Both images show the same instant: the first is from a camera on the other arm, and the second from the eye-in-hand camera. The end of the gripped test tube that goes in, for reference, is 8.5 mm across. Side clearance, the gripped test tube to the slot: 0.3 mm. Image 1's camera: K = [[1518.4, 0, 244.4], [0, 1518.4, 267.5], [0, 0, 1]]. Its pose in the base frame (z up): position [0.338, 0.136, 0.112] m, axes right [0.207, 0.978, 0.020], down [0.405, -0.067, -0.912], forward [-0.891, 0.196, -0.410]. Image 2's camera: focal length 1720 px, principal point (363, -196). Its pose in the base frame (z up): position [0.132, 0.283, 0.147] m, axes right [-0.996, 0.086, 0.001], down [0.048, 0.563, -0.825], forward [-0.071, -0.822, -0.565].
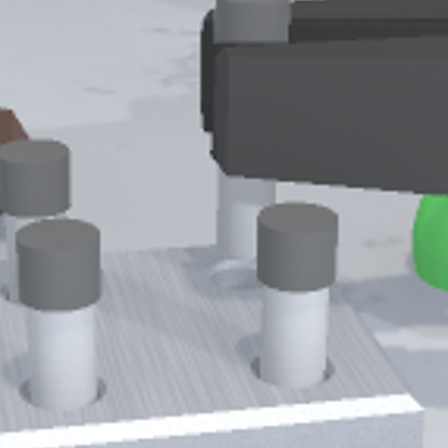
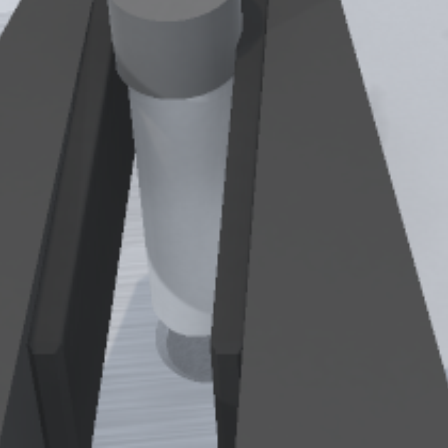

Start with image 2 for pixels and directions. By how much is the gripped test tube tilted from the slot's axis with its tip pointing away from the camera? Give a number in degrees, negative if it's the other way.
1
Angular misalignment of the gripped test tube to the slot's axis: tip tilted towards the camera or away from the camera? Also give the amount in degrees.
1° away
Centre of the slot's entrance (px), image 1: (241, 274)
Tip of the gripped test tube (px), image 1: (245, 249)
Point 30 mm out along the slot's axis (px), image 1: (245, 80)
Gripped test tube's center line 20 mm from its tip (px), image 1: (249, 119)
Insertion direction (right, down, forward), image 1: [-0.02, 0.91, 0.41]
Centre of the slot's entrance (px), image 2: (216, 332)
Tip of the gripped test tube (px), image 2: (199, 301)
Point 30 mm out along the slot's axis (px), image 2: (198, 91)
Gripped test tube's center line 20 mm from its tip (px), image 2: (186, 142)
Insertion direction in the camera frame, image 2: [0.00, 0.83, 0.56]
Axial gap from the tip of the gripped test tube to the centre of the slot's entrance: 4.7 mm
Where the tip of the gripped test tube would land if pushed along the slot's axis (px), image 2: (202, 335)
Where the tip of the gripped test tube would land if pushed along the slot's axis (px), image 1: (244, 277)
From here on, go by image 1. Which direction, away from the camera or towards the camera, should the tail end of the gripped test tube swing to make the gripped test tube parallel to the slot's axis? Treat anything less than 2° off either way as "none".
none
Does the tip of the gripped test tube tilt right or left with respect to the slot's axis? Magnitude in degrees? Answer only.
1° left
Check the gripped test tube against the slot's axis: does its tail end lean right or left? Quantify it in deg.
1° right
